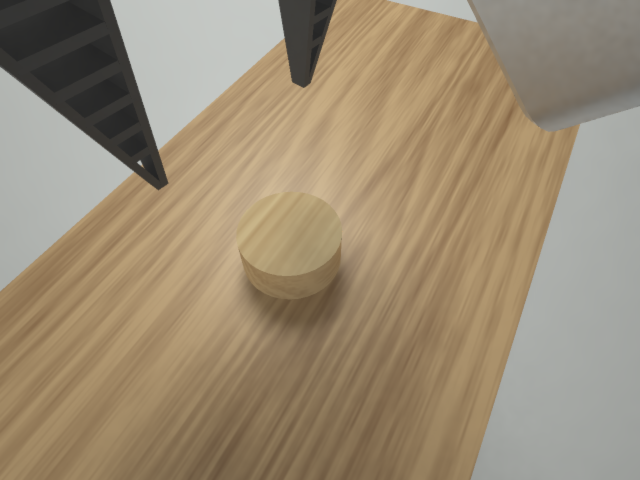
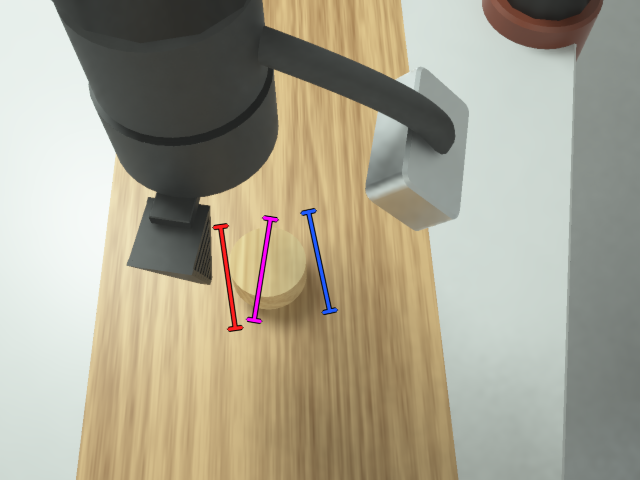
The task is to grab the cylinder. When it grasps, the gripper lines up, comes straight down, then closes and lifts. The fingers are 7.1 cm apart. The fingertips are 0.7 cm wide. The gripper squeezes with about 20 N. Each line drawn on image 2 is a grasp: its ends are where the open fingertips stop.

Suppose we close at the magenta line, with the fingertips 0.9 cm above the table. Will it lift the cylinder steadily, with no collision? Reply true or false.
true

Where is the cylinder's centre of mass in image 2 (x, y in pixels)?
(268, 268)
